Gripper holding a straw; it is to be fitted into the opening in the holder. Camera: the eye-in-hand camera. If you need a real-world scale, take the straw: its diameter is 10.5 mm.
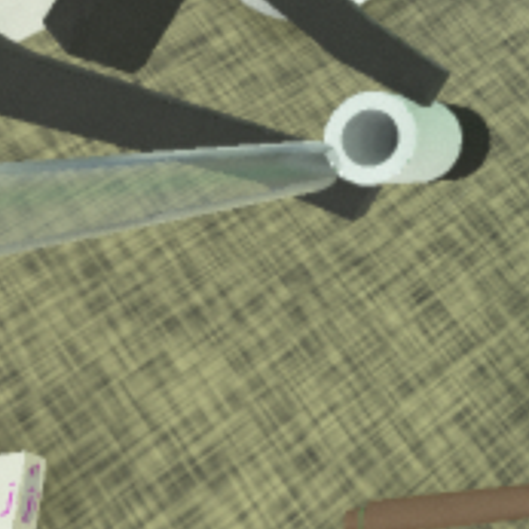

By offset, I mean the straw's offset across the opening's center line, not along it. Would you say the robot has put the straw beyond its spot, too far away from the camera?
Yes
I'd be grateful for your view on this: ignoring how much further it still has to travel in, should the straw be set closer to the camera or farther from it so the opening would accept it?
closer
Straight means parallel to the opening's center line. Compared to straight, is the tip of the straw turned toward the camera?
No
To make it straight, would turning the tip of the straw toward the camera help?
Yes
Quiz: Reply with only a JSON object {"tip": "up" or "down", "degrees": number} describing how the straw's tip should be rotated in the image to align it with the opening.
{"tip": "down", "degrees": 2.5}
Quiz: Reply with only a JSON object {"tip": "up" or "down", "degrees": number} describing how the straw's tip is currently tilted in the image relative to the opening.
{"tip": "up", "degrees": 2.5}
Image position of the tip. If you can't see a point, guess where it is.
[314, 165]
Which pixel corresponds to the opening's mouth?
[370, 137]
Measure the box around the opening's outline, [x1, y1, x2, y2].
[341, 109, 399, 166]
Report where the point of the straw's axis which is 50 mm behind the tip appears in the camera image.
[203, 181]
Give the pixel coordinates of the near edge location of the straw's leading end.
[340, 166]
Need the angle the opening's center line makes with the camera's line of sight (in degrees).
21.9°
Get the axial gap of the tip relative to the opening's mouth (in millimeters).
11.0 mm
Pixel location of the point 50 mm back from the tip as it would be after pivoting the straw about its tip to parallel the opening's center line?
[173, 167]
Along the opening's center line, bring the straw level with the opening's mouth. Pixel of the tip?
[337, 165]
